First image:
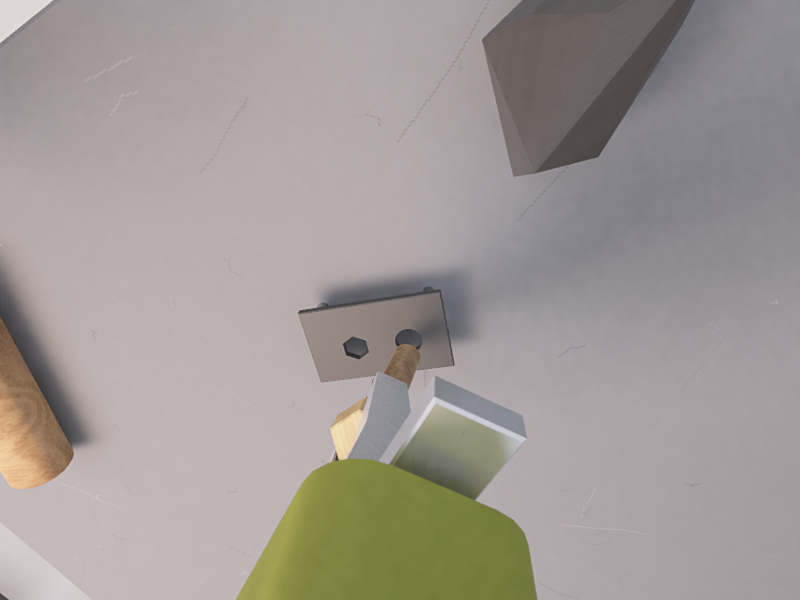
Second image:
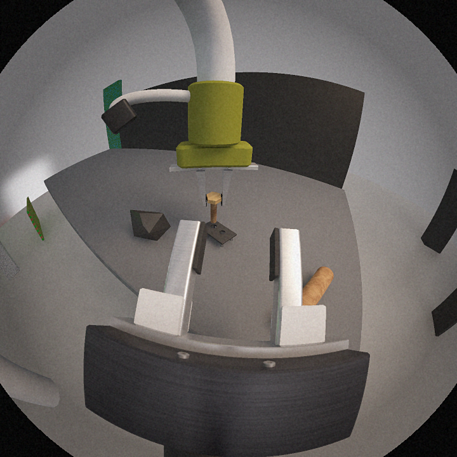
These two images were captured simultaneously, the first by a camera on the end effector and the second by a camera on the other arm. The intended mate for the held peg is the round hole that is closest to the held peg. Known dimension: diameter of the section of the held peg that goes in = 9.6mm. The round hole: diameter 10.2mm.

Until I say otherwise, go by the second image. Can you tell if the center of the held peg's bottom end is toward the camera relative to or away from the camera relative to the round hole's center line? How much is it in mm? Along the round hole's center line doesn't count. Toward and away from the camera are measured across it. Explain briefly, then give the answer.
The second image: leading end at (213, 221), round hole at (213, 226)
The first image: leading end at (407, 354), round hole at (408, 340)
Let g be the gap along the axis, d the offset away from the second image's camera, and s the offset to the right in the second image
s ≈ -0.2 mm
In the second image it looks 7.5 mm out along the axis: 0.79 g + 0.62 d = 7.5
In the first image it looks 0.2 mm across the axis (right is positive): 0.91 d - 0.4 s = 0.2
Solving: g = 9.4 mm, d = 0.1 mm
Answer: away, 0.1 mm
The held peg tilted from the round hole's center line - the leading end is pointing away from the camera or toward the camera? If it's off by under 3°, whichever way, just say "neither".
away
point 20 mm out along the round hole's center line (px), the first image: (405, 372)
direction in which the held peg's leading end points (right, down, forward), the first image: [0.22, -0.39, 0.89]
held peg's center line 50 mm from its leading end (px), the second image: (213, 196)
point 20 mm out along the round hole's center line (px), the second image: (213, 216)
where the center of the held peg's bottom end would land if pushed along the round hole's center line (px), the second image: (213, 226)
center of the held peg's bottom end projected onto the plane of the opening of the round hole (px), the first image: (409, 340)
